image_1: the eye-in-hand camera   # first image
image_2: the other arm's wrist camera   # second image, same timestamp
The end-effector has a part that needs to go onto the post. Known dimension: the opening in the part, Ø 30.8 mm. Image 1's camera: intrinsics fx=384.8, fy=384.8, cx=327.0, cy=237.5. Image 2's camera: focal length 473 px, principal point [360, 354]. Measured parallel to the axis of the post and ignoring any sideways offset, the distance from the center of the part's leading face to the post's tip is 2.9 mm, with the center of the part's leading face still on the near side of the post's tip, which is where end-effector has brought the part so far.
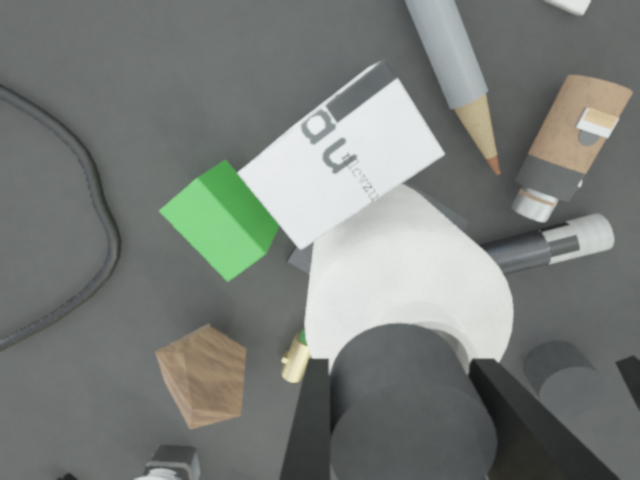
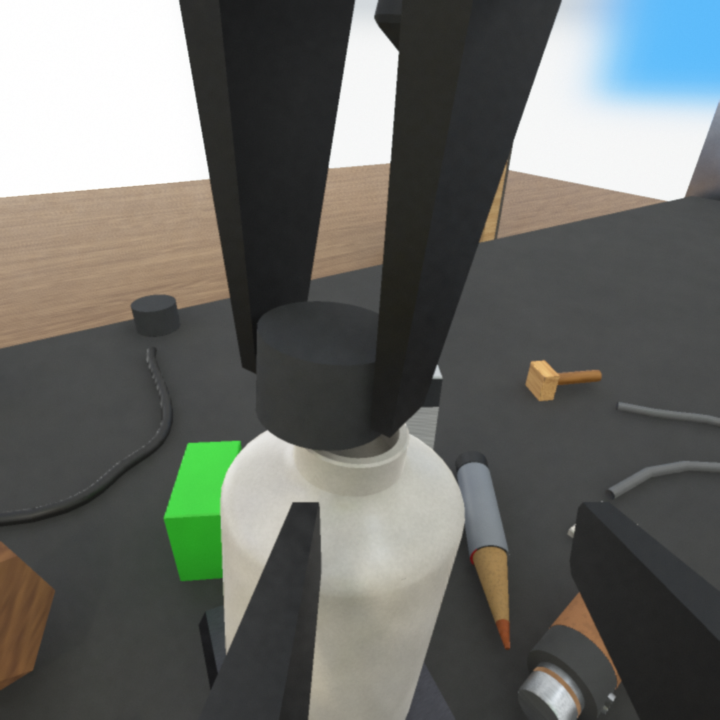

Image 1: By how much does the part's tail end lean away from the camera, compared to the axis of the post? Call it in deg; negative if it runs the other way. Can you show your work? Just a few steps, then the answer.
If it were straight, the part would be seen about 39° from end-on
It's seen about 39° from end-on
Its tail end leans 39 - 39 = 0°
Answer: 0
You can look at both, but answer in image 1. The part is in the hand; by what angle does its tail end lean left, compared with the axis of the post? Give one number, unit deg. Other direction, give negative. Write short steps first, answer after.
Leading end at [394, 380]
20 mm back along its center line: [410, 441]
If it were straight, that would be at [410, 441]
The difference has a component of 0.5 px right
At about 4.68 px/mm, that's 0.5 / 4.68 = 0.1 mm
Its tail end leans asin(0.1 / 20) = 0° that way
Answer: 0
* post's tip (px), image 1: [423, 367]
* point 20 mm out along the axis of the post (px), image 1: [445, 424]
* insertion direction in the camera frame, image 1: [0.00, -0.31, 0.95]
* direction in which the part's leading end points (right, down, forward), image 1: [0.00, -0.30, 0.95]
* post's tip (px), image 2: [353, 426]
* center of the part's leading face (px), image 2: [323, 408]
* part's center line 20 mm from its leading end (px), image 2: [330, 338]
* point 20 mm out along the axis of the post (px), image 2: [361, 358]
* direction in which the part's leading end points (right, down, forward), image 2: [-0.12, 0.88, 0.46]
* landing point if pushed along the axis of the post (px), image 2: [323, 417]
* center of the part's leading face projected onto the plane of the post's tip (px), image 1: [392, 373]
